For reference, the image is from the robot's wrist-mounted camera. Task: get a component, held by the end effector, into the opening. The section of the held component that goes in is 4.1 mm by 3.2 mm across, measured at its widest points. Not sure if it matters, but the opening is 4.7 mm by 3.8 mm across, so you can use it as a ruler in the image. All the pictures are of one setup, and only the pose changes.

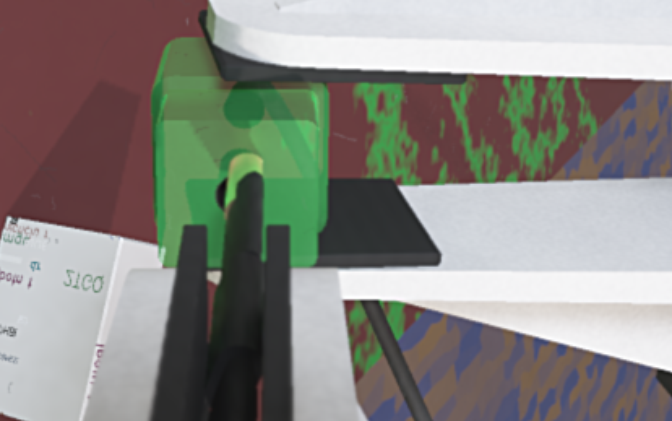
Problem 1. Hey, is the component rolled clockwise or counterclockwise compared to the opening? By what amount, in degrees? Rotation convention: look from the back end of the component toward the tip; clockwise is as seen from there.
20.3° clockwise
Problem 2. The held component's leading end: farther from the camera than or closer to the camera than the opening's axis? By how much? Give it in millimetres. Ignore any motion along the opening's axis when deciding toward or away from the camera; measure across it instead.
3.3 mm closer
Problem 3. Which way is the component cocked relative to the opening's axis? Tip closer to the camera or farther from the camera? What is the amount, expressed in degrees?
0.0°
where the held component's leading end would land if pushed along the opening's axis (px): (247, 168)
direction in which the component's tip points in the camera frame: [-0.01, -0.25, 0.97]

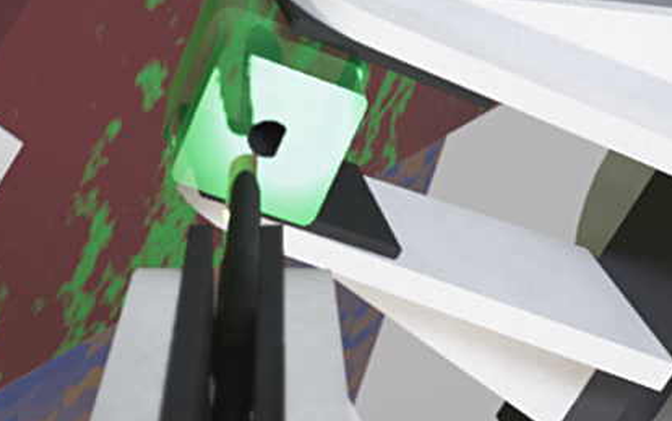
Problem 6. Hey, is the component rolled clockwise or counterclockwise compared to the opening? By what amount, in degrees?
22.2° counterclockwise
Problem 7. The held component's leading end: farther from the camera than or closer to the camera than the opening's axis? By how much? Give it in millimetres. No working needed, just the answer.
0.6 mm farther
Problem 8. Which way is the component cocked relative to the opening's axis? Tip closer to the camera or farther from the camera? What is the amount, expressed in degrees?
2.4° farther
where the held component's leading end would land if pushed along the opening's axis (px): (246, 144)
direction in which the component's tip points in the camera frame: [-0.01, -0.25, 0.97]

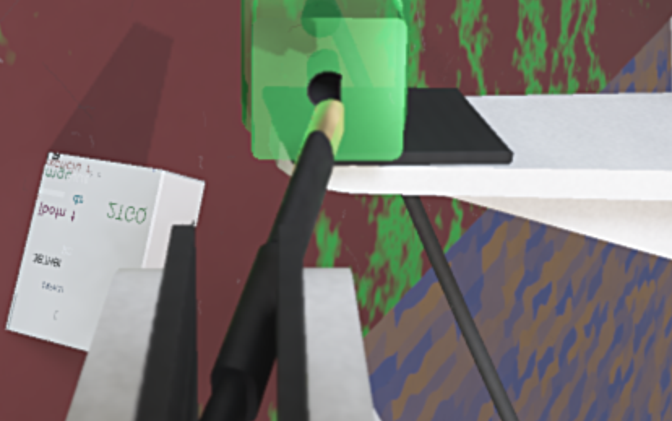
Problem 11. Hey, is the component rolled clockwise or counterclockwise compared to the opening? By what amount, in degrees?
0.0°
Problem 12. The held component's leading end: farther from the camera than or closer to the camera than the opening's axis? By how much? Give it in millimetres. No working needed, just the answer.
2.0 mm closer
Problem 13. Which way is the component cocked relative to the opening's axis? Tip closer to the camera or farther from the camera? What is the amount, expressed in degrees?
10.9° closer
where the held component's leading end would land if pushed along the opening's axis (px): (328, 74)
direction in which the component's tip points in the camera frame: [0.25, -0.46, 0.85]
